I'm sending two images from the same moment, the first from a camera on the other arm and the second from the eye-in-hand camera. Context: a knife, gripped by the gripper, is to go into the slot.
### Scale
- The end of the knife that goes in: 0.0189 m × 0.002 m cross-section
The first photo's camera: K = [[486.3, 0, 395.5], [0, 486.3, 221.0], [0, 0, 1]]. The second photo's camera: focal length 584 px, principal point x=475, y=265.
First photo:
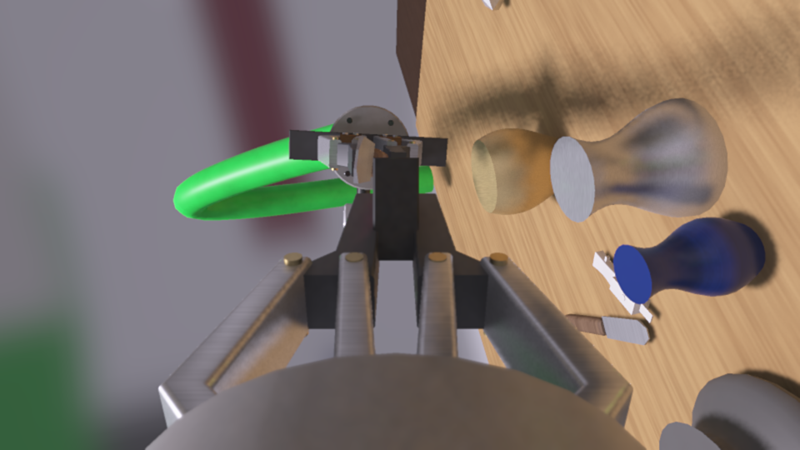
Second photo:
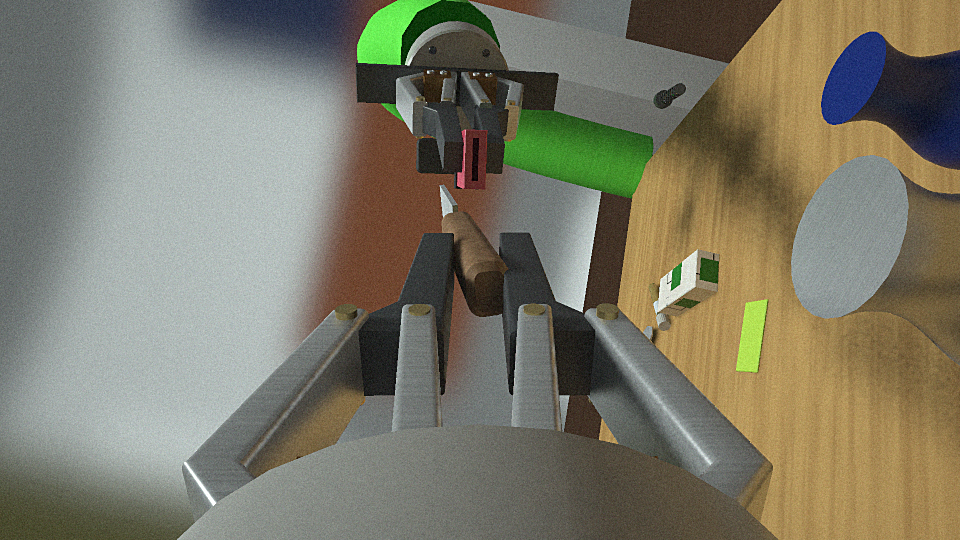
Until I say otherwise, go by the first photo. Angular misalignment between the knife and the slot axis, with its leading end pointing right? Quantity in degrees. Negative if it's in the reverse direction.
-2
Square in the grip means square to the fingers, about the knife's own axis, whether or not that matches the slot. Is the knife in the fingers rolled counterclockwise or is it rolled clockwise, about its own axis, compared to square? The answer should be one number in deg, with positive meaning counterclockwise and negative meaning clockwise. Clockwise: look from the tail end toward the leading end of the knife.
5
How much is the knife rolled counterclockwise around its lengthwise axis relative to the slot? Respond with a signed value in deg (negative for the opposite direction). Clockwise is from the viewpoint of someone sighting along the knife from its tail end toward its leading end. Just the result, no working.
8
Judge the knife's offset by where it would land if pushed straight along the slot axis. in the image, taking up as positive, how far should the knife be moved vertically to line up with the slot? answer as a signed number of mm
-20.2 mm
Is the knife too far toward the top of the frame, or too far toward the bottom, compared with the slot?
Too far toward the top
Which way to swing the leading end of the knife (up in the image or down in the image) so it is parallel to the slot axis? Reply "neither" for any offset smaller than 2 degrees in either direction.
up
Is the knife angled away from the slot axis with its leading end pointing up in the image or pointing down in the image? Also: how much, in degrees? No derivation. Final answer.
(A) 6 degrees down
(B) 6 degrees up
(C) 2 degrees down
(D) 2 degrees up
A
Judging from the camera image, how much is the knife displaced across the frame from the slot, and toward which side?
15.2 mm toward the left
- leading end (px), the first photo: x=356, y=159
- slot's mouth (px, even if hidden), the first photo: x=396, y=211
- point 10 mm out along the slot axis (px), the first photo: x=396, y=212
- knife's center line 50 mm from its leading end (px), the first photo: x=368, y=161
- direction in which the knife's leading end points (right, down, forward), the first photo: [-0.04, 0.10, -0.99]
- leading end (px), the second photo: x=442, y=202
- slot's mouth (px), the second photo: x=475, y=159
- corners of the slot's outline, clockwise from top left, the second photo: x=472, y=138, x=479, y=138, x=477, y=181, x=471, y=180
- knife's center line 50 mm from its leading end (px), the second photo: x=454, y=224
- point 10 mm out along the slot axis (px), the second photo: x=477, y=159
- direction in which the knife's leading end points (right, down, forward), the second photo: [-0.14, -0.27, 0.95]
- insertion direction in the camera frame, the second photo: [-0.11, -0.17, 0.98]
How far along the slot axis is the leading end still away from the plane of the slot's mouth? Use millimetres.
Hard to tell at this size: about 1 to 20 mm. A closer look would help.
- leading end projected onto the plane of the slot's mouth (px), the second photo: x=442, y=202
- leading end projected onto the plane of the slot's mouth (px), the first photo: x=355, y=158
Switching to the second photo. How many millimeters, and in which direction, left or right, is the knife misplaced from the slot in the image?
15.8 mm, left
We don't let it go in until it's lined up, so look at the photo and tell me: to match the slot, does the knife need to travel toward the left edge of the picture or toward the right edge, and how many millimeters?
Toward the right edge, 15.8 mm
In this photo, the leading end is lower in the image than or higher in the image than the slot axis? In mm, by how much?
lower, 19.7 mm
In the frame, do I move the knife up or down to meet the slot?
up
